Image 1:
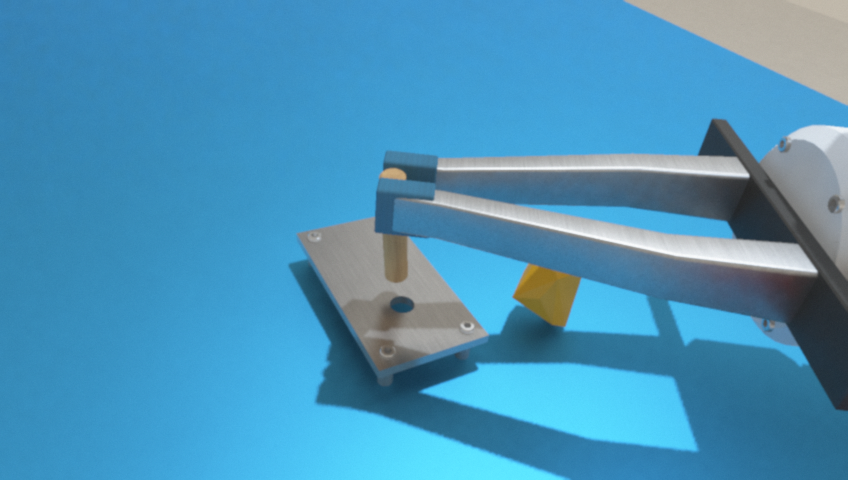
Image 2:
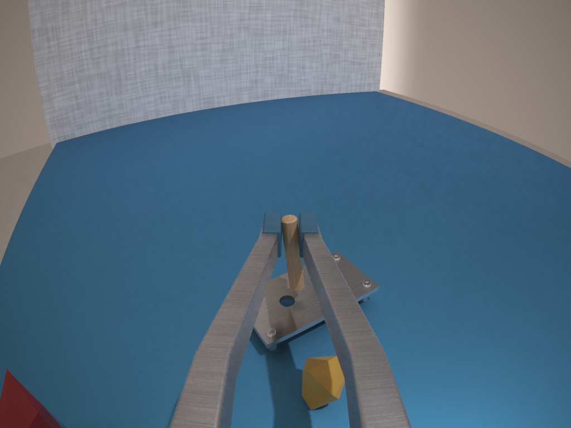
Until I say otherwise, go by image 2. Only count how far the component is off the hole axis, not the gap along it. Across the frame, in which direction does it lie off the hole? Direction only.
right

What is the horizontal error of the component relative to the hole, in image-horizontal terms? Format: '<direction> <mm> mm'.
right 5.5 mm

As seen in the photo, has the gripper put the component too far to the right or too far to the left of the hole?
It has put it too far to the right.

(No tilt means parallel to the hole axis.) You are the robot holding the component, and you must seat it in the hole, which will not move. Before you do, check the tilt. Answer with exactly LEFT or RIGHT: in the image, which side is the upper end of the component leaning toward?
LEFT

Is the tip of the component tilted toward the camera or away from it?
toward

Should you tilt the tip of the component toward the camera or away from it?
away

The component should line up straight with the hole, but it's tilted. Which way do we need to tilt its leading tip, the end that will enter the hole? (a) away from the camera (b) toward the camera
a

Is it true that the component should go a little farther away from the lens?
No
